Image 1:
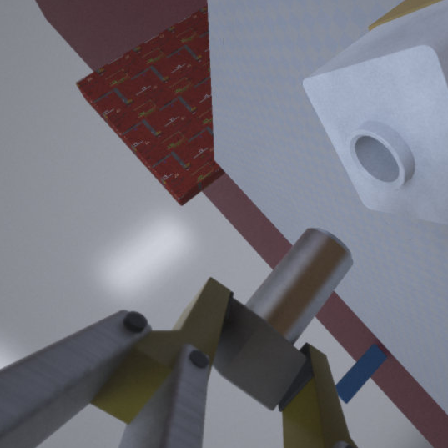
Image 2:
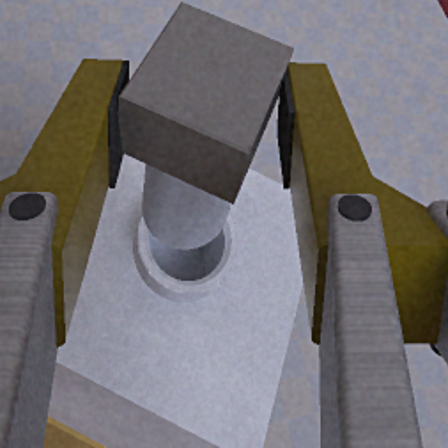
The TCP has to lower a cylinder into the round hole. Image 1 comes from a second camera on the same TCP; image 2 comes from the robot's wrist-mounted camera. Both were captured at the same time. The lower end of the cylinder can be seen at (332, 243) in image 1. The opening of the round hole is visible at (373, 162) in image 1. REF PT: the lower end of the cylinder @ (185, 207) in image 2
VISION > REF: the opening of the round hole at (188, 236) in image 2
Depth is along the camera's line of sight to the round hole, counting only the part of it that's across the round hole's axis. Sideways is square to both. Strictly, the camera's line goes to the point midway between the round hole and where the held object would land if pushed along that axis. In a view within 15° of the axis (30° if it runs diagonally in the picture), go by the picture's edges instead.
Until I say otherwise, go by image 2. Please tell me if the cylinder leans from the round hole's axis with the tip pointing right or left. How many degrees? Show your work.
Tip at (185, 207)
50 mm back along its center line: (208, 88)
If it were straight, that would be at (245, 91)
The difference has a component of 33.5 px left
At about 5.18 px/mm, that's 33.5 / 5.18 = 6.5 mm
Its back end leans asin(6.5 / 50) = 7° that way, so its tip points right
Answer: right, 7 degrees
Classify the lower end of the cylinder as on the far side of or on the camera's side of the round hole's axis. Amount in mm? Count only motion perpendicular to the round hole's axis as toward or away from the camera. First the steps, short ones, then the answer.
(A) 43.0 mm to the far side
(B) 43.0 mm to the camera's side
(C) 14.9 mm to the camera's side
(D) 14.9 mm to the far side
Image 2: tip at (185, 207), round hole at (188, 236)
Image 1: tip at (332, 243), round hole at (373, 162)
Let g be the gap along the axis, d the offset away from image 2's camera, and s the offset to the right in image 2
s ≈ -4.6 mm
In image 2 it looks 4.9 mm out along the axis: 0.44 g + 0.9 d + 0.02 s = 4.9
In image 1 it looks 29.9 mm out along the axis: 0.84 g + 0.44 d - 0.3 s = 29.9
Solving: g = 41.7 mm, d = -14.9 mm
Answer: C
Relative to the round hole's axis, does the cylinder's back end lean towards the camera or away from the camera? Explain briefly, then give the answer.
If it were straight, the cylinder would be seen about 28° from end-on
It's seen about 25° from end-on
Its back end leans 28 - 25 = 3° towards the camera, so its tip points away from the camera
Answer: towards
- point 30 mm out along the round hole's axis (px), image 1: (324, 206)
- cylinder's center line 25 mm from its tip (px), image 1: (289, 297)
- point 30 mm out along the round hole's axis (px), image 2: (215, 189)
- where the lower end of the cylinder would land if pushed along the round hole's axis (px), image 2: (150, 273)
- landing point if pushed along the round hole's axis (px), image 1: (404, 175)
